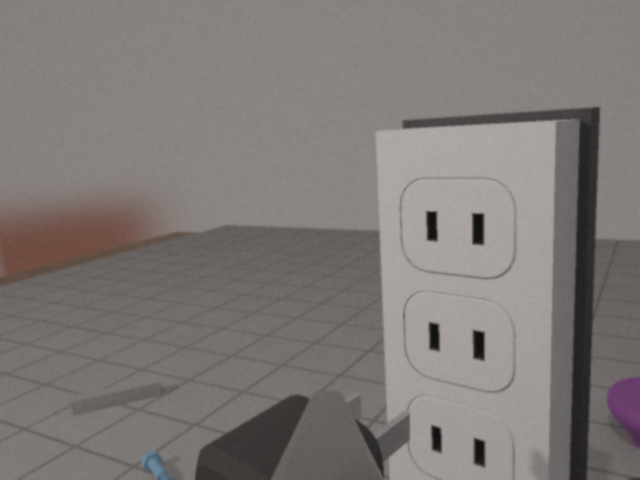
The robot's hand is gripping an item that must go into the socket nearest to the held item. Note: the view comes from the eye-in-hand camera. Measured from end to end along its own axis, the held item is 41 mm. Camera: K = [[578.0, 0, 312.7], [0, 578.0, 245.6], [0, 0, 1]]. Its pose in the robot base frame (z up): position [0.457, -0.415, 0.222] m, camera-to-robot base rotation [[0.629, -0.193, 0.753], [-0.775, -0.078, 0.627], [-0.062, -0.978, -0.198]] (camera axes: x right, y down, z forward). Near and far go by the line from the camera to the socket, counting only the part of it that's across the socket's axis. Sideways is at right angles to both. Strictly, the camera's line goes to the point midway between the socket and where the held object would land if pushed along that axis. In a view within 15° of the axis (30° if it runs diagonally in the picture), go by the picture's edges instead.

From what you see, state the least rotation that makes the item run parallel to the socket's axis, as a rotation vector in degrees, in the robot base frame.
[0, 3, 4]
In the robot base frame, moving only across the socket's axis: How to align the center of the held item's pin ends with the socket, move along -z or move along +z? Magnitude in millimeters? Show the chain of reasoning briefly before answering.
Move toward the bottom of the picture ≈ -3.5 mm, along [0.00, -0.68, -0.73]
Move to the far side ≈ -1.4 mm, along [0.00, 0.73, -0.68]
z: -3.5 × -0.73 + -1.4 × -0.68 = 3.5 mm
Final answer: +z, 3.5 mm
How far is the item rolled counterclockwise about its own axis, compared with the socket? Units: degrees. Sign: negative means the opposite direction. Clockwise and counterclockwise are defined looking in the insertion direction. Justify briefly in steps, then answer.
Across its tip, its midline runs from (357, 403) to (410, 425)
Matched to the socket, that would run from (357, 405) to (410, 424)
So it's rolled about 3° clockwise
Final answer: -3
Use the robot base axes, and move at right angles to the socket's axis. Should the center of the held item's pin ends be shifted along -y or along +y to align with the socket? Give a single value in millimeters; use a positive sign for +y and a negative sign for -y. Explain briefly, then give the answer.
Move toward the bottom of the picture ≈ -3.5 mm, along [0.00, -0.68, -0.73]
Move to the far side ≈ -1.4 mm, along [0.00, 0.73, -0.68]
y: -3.5 × -0.68 + -1.4 × 0.73 = 1.4 mm
Final answer: 1.4
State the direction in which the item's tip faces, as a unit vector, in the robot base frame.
[1.00, -0.07, 0.05]
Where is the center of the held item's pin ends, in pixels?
(383, 414)
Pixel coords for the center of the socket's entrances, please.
(455, 341)
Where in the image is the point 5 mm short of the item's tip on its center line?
(368, 424)
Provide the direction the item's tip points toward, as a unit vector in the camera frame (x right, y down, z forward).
[0.68, -0.23, 0.70]
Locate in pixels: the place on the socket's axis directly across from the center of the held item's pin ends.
(376, 397)
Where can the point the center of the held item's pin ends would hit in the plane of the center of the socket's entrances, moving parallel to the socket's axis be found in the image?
(460, 354)
